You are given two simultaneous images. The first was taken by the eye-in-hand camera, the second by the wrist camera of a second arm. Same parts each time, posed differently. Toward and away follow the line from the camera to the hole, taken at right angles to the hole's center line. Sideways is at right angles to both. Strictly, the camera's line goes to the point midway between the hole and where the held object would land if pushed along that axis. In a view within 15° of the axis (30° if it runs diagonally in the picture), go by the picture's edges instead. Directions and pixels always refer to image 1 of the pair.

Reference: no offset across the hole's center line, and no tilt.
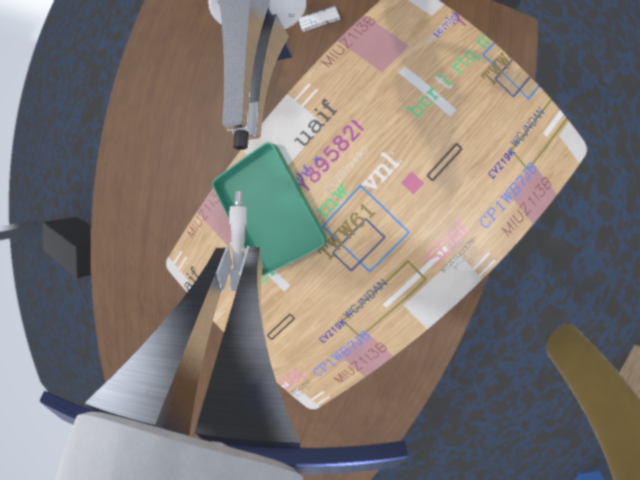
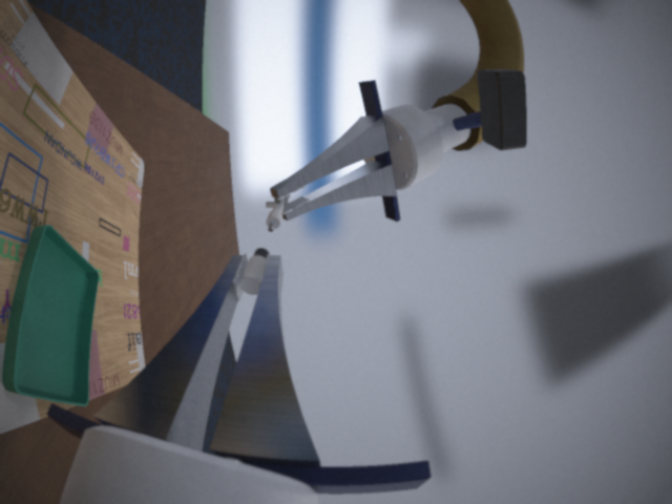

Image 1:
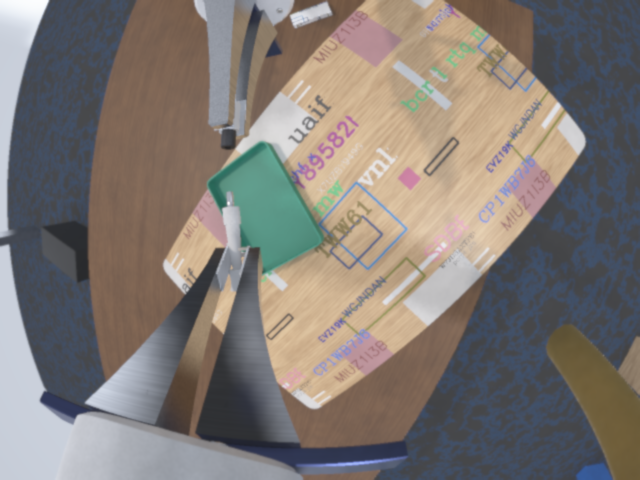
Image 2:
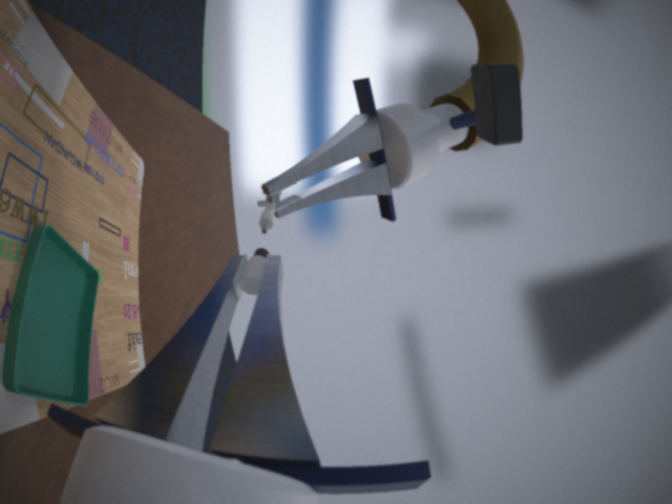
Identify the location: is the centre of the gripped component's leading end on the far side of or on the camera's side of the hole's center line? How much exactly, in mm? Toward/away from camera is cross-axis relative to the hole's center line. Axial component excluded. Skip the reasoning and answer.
3.8 mm to the far side

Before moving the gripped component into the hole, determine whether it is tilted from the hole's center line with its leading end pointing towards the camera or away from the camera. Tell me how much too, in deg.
0°
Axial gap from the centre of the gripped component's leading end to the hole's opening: 25.0 mm

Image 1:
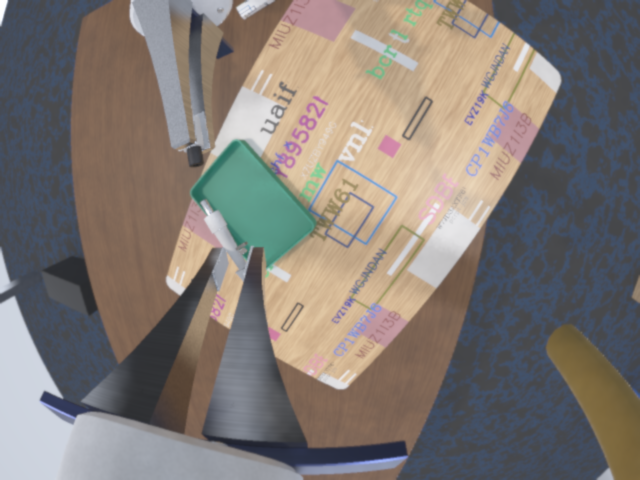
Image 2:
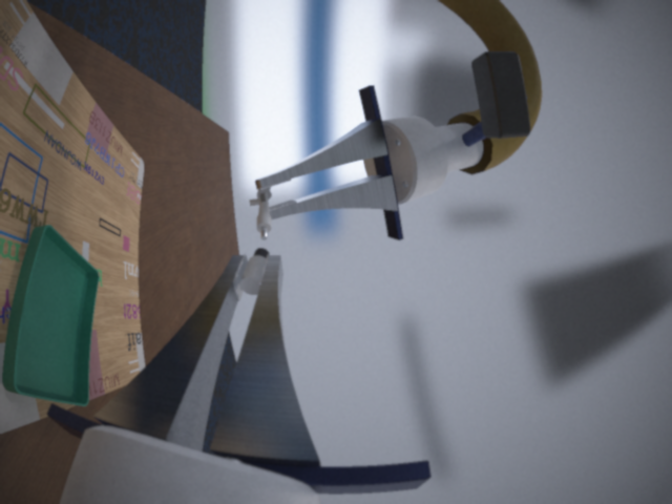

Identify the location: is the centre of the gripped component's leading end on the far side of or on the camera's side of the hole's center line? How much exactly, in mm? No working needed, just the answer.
4.0 mm to the far side

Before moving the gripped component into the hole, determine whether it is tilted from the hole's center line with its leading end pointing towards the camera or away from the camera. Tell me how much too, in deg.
0°
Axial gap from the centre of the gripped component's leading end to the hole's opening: 19.8 mm
